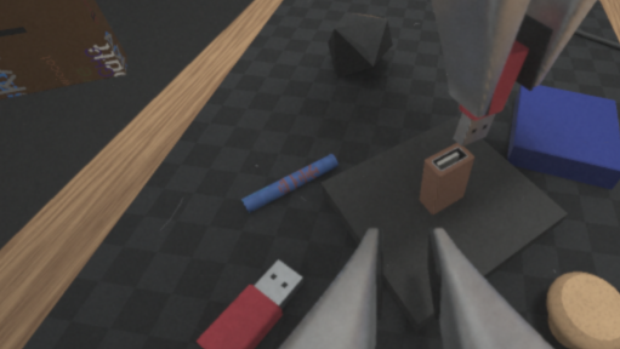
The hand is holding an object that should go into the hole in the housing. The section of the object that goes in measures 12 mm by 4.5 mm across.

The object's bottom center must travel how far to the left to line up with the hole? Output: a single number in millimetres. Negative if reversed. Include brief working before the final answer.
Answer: Bottom at [469, 137], hole at [449, 158]
Gap along the axis ≈ 12.4 mm
Pushed straight in, it lands at [463, 161]
Its miss has a component of 14.0 px to the right
Scale that way ≈ 2.79 px/mm
Offset = 14.0 / 2.79 = 5.0 mm
Answer: 5.0
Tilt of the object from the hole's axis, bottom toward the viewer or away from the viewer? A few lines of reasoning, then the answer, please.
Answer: Bottom at [469, 137]
10 mm back along its center line: [478, 114]
If it were straight, that would be at [475, 116]
The difference has a component of 2.7 px away from the viewer
At about 2.07 px/mm, that's 2.7 / 2.07 = 1.3 mm
Its upper end leans asin(1.3 / 10) = 7° that way, so its bottom points toward the viewer
Answer: toward
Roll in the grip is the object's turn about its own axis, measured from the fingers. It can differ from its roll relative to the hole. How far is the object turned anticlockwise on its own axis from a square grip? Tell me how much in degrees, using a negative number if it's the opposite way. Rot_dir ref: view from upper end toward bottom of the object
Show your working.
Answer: Across its bottom, its midline runs from [465, 134] to [474, 141]
Square in the fingers, that would run from [465, 133] to [474, 141]
So it's rolled about 1° anticlockwise
Answer: 1
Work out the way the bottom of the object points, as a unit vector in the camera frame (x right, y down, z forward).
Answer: [-0.16, 0.74, 0.65]
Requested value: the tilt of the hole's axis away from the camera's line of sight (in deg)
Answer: 42°
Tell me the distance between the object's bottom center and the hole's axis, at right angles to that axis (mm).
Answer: 5.0 mm
